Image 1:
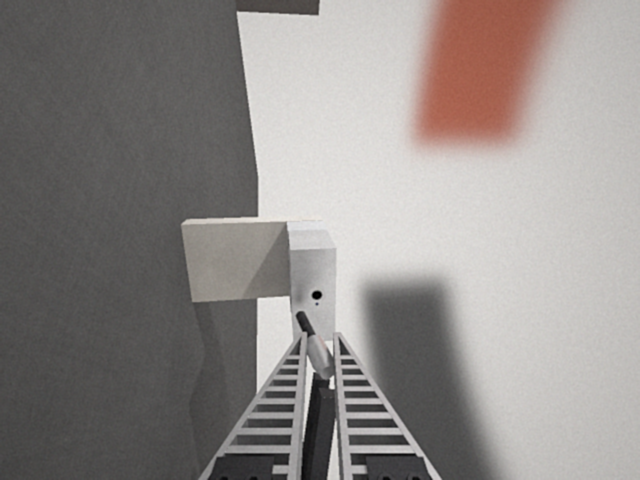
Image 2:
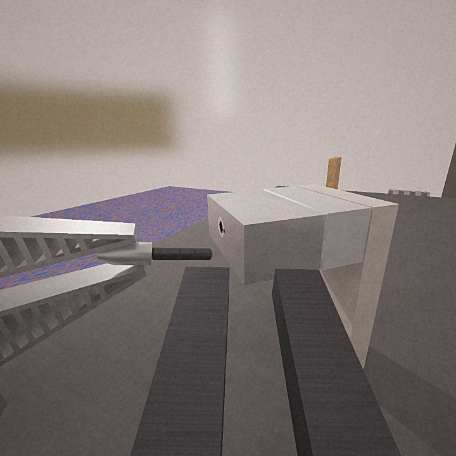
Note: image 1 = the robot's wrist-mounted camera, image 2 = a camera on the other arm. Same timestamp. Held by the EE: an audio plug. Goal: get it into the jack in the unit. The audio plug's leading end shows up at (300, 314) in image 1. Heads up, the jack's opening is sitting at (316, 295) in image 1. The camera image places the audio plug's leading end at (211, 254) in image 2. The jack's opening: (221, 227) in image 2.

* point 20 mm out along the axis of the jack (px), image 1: (320, 311)
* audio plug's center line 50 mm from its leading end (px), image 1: (326, 369)
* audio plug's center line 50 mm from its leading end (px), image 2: (104, 253)
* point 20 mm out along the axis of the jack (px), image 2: (184, 231)
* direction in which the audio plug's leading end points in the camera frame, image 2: [0.93, 0.05, 0.36]
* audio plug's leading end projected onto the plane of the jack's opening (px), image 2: (226, 251)
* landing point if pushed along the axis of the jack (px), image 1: (299, 307)
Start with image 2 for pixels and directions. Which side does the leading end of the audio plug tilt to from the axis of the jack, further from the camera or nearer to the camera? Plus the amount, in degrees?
further, 4 degrees
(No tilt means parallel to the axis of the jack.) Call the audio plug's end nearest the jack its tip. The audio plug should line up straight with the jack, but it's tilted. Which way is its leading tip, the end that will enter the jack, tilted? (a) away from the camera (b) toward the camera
a
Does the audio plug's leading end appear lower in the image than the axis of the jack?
yes
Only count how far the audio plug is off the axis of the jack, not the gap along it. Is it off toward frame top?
No
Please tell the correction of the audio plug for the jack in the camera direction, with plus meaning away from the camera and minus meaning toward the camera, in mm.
+3 mm
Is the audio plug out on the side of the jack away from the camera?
No
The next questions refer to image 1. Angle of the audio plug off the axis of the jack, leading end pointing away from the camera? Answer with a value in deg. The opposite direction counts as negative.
-2
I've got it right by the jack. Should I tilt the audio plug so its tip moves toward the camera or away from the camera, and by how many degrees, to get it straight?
Tip away from the camera, 2°
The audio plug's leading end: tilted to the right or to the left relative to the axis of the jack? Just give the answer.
left
